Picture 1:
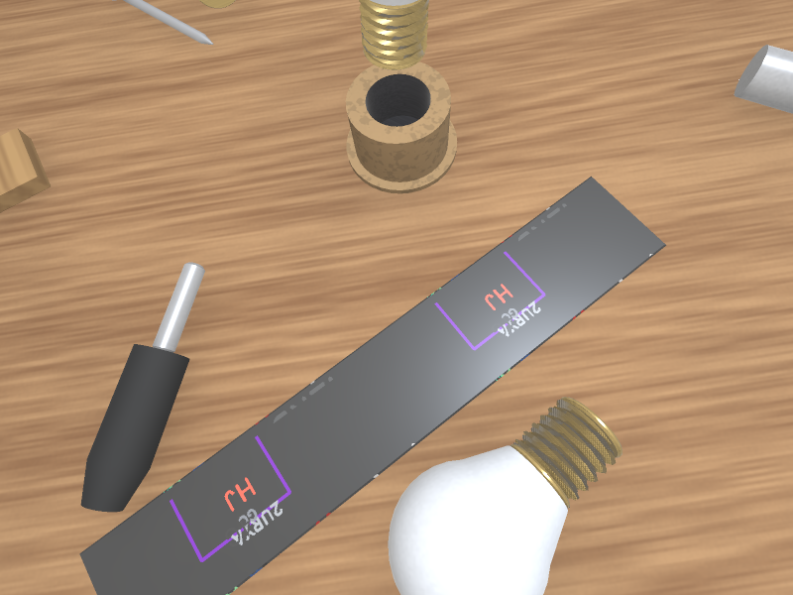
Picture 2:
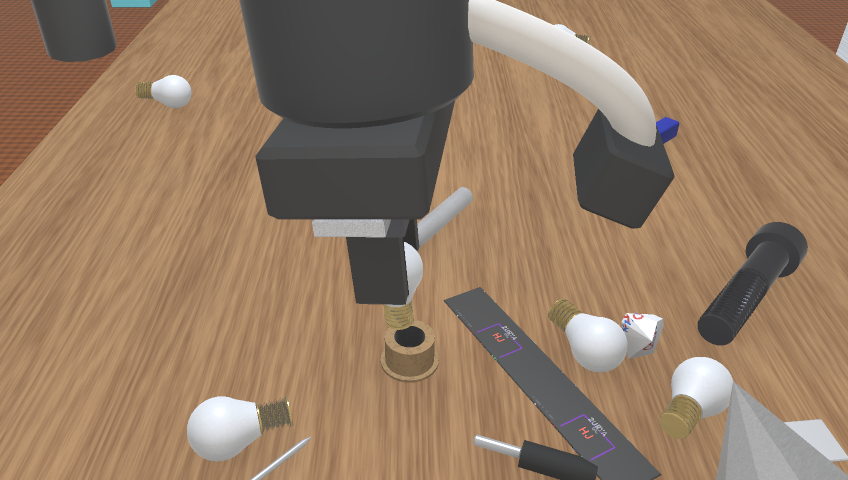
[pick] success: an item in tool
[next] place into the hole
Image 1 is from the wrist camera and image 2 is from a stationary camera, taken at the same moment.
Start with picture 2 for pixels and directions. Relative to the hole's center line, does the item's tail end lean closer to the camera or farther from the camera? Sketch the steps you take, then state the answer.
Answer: Lower end at (399,321)
10 mm back along its center line: (397,301)
If it were straight, that would be at (399,303)
The difference has a component of 1.2 px farther from the camera
At about 1.64 px/mm, that's 1.2 / 1.64 = 0.7 mm
Its tail end leans asin(0.7 / 10) = 4° that way, so its lower end points closer to the camera
Final answer: Farther

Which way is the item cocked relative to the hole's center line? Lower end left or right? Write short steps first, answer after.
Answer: Lower end at (399,321)
10 mm back along its center line: (397,301)
If it were straight, that would be at (399,303)
The difference has a component of 2.0 px left
At about 2.48 px/mm, that's 2.0 / 2.48 = 0.8 mm
Its tail end leans asin(0.8 / 10) = 5° that way, so its lower end points right
Final answer: Right

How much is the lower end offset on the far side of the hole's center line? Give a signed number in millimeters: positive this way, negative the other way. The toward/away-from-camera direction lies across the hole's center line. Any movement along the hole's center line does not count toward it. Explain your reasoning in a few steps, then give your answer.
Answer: Picture 2: lower end at (399,321), hole at (409,336)
Picture 1: lower end at (394,49), hole at (398,99)
Let g be the gap along the axis, d the offset away from picture 2's camera, and s the offset to the right in picture 2
s ≈ -4.1 mm
In picture 2 it looks 6.1 mm out along the axis: 0.72 g + 0.69 d + 0.01 s = 6.1
In picture 1 it looks 0.1 mm across the axis (right is positive): 1.0 d + 0.09 s = 0.1
Solving: g = 8.1 mm, d = 0.5 mm
Final answer: 0.5
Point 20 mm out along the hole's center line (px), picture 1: (390,5)
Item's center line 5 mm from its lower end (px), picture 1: (394,23)
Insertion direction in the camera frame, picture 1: [0.06, 0.33, 0.94]
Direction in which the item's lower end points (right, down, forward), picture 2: [0.08, 0.85, 0.53]
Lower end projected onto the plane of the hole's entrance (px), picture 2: (399,335)
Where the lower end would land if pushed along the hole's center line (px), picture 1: (397,83)

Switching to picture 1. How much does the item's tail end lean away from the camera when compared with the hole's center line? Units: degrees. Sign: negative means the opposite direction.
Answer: 5

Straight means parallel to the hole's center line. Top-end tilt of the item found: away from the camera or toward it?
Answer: The top end is tilted 5° away from the camera.
